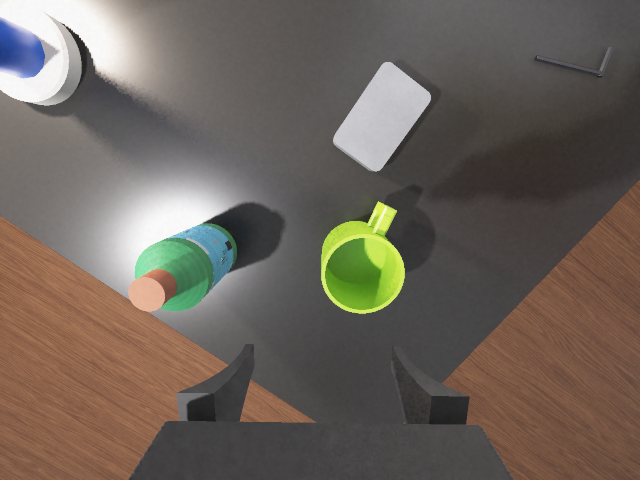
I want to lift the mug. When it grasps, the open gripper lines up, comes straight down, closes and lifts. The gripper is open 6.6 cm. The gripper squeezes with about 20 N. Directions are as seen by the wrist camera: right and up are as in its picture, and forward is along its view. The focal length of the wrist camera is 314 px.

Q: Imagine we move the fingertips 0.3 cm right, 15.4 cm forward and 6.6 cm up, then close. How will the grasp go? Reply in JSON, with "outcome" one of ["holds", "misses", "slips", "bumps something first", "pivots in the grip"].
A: {"outcome": "bumps something first"}

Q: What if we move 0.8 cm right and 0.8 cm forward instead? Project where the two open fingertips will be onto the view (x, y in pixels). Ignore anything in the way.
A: (272, 348) and (403, 350)

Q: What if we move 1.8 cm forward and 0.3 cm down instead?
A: (261, 348) and (383, 349)

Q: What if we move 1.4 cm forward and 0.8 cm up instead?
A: (259, 329) and (385, 330)

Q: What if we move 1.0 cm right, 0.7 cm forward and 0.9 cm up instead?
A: (277, 332) and (408, 333)

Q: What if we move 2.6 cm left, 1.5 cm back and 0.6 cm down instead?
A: (187, 380) and (339, 382)

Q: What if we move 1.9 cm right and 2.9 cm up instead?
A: (292, 294) and (429, 295)

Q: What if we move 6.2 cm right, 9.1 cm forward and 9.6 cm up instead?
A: (359, 187) and (445, 187)
